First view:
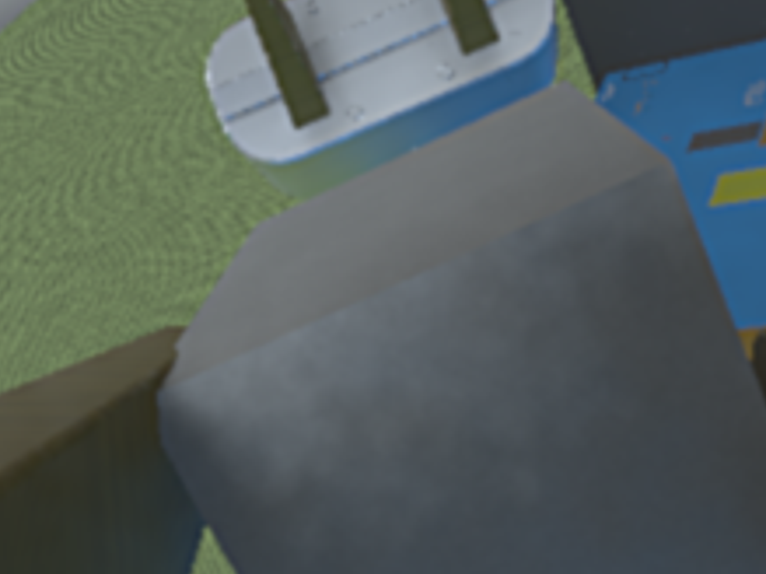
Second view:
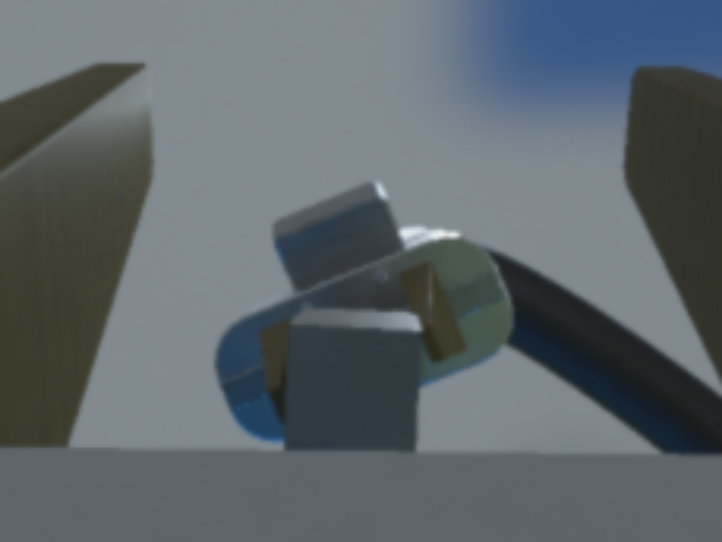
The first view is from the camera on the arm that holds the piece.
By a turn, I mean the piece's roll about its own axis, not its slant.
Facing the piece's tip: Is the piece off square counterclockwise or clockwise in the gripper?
Clockwise
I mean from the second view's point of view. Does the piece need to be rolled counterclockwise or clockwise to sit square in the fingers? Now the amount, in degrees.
25 degrees counterclockwise
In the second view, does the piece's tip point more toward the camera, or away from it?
Toward
